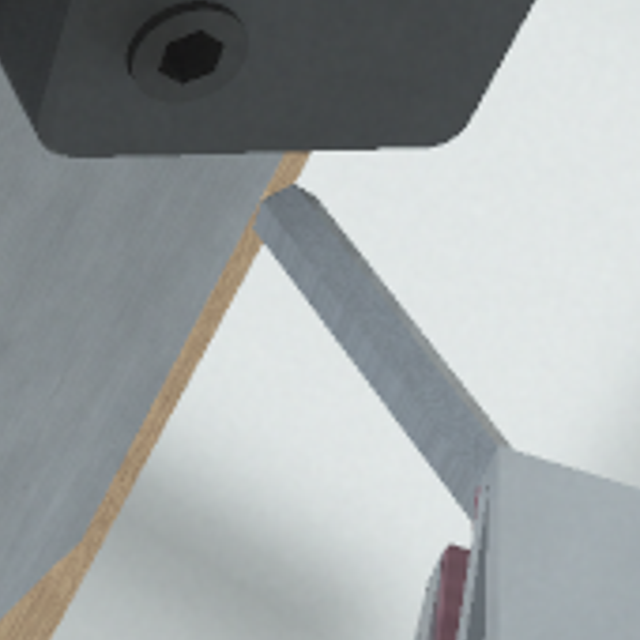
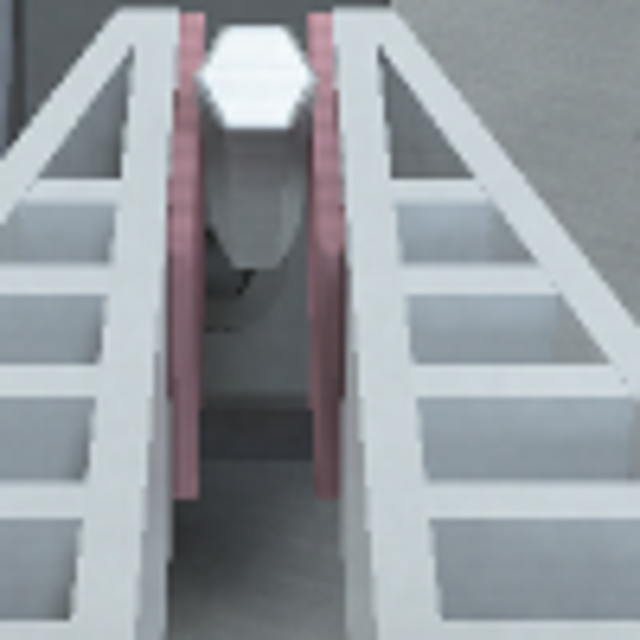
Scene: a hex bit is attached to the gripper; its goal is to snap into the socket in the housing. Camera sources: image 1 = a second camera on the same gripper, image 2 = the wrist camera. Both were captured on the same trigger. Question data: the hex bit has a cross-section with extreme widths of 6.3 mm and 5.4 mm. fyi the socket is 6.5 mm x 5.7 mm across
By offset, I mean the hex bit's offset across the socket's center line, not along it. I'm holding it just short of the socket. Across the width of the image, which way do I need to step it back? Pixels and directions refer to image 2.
To the left.
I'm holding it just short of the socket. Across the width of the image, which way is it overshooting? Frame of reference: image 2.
To the right.
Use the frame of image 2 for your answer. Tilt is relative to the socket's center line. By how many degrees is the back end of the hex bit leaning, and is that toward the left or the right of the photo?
6.3°, toward the left.
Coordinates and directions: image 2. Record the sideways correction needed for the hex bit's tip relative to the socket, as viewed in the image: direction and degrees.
Left, 6.3°
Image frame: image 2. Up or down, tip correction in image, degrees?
Up 2.5°
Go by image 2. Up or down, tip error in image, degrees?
Down 2.5°
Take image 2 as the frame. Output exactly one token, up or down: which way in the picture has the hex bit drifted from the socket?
up
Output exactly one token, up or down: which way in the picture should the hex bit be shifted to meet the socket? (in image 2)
down
